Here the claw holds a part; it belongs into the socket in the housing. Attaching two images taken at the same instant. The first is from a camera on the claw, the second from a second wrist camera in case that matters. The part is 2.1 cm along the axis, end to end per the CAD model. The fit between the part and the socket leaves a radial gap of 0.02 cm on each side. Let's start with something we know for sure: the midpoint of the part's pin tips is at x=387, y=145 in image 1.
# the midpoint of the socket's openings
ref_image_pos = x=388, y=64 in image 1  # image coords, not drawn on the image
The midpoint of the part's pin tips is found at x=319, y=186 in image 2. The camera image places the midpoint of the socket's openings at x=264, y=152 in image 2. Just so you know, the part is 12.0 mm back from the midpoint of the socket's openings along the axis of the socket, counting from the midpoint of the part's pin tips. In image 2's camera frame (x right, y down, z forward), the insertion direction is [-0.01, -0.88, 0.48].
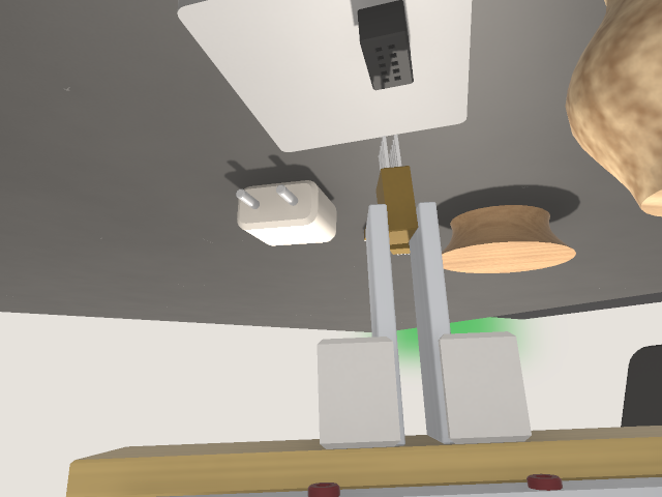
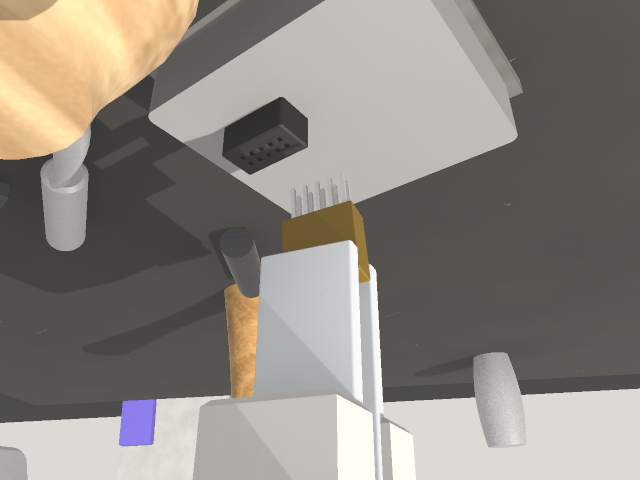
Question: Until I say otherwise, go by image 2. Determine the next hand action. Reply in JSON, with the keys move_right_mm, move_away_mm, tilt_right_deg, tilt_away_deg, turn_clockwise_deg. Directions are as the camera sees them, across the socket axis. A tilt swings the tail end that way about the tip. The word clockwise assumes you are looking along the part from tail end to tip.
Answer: {"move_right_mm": -11.2, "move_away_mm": 5.5, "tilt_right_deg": -3, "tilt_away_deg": 4, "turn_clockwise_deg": -13}
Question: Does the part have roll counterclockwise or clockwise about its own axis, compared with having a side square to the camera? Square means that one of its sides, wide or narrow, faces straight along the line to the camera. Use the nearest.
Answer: Counterclockwise
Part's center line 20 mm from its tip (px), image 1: x=398, y=231
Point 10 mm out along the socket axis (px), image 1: x=392, y=106
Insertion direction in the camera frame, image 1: [-0.05, -0.96, 0.29]
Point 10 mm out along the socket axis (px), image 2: x=262, y=192
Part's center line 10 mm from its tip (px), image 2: x=323, y=228
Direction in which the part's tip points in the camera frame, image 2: [-0.06, -0.84, 0.54]
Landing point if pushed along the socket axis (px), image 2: x=319, y=137
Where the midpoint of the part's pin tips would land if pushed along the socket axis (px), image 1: x=383, y=99
